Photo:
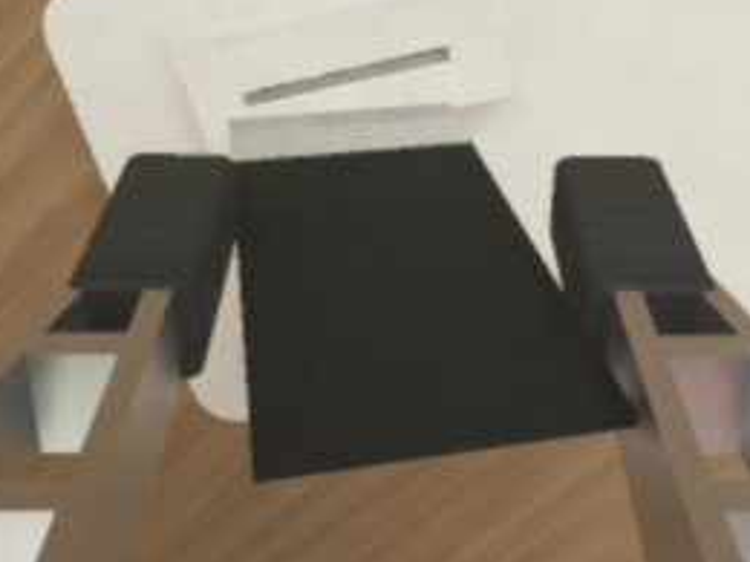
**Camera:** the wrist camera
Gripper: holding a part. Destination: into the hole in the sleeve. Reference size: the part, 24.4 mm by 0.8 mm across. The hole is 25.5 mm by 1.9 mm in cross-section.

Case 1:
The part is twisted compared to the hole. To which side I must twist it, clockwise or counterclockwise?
Counterclockwise
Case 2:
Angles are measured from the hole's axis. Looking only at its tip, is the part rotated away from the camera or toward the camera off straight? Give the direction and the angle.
Away from the camera, 5°
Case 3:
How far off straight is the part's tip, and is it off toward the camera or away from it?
5°, away from the camera
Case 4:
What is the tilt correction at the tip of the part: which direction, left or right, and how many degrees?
Right, 11°
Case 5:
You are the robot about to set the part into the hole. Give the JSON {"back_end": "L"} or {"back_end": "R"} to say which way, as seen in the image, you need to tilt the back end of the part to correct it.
{"back_end": "L"}
